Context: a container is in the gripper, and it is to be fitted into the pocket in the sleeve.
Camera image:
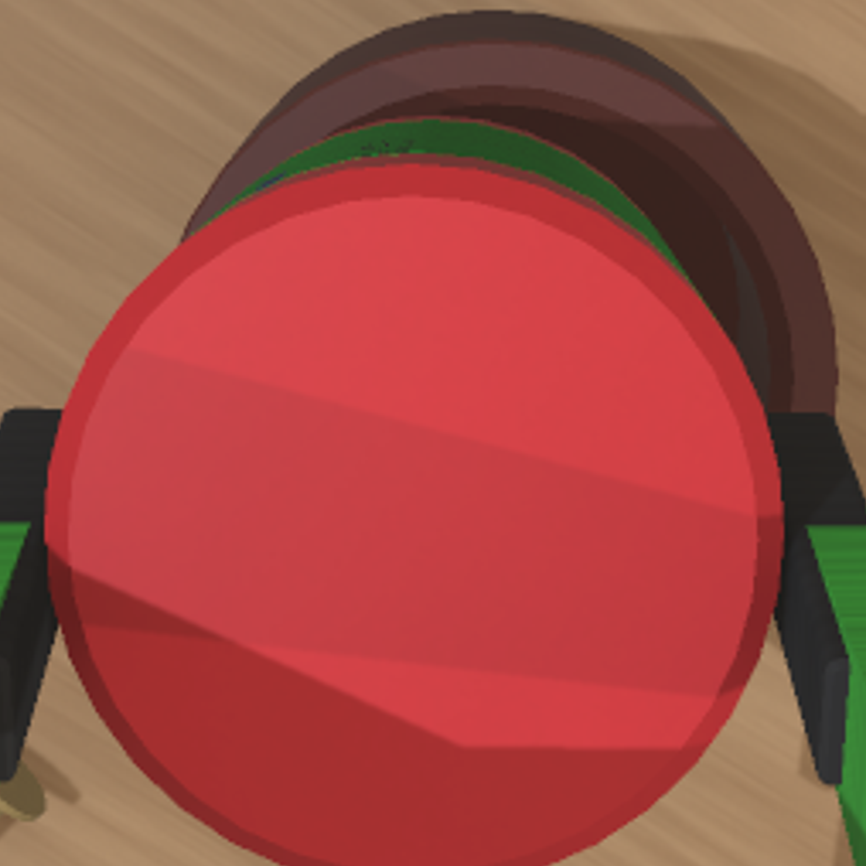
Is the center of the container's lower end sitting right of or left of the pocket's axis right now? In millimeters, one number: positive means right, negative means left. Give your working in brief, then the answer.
Leading end at x=434, y=384, pocket at x=493, y=383
Gap along the axis ≈ 1.6 mm
Pushed straight in, it lands at x=435, y=380
Its miss has a component of 58.8 px left
Scale that way ≈ 10.54 px/mm
Offset = 58.8 / 10.54 = 5.6 mm
Answer: -5.6
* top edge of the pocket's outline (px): x=494, y=107
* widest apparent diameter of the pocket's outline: 556 px
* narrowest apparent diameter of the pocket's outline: 538 px
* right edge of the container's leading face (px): x=682, y=384
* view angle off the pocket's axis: 13°
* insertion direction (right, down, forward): [0.01, -0.17, 0.99]
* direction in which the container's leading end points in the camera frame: [0.01, -0.10, 0.99]
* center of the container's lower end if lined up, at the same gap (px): x=493, y=387
